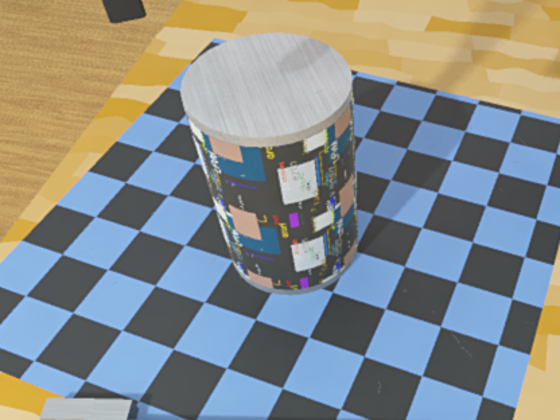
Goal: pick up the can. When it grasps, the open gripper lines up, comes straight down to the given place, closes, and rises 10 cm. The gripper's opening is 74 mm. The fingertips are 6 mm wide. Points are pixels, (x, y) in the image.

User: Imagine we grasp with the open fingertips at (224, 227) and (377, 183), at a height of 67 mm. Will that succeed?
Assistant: No.
